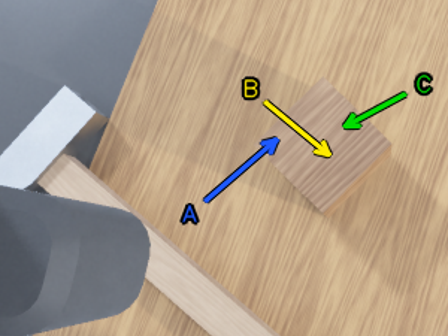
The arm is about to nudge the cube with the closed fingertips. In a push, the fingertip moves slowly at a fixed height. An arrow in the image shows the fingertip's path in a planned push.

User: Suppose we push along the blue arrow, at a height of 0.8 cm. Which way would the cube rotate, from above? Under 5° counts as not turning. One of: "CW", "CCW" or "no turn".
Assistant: CW
